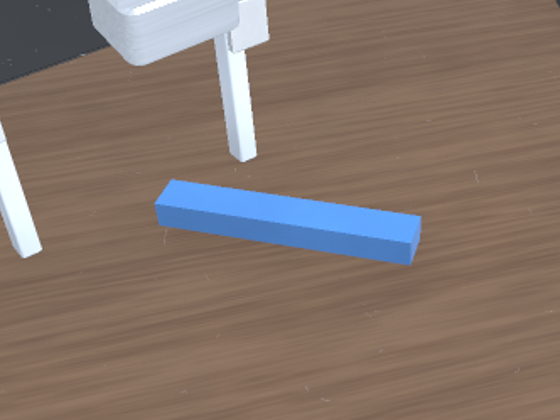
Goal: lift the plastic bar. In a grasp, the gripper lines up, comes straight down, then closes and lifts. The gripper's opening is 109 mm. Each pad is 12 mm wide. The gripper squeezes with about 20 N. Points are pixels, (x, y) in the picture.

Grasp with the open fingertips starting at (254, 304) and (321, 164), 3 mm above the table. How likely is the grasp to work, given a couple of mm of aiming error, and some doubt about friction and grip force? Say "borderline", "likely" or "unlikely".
likely
